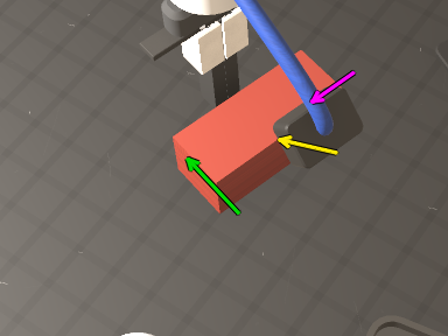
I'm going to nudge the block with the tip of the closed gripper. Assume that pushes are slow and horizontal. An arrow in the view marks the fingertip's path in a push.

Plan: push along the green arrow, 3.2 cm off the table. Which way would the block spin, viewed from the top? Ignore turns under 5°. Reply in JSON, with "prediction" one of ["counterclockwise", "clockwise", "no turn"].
{"prediction": "clockwise"}
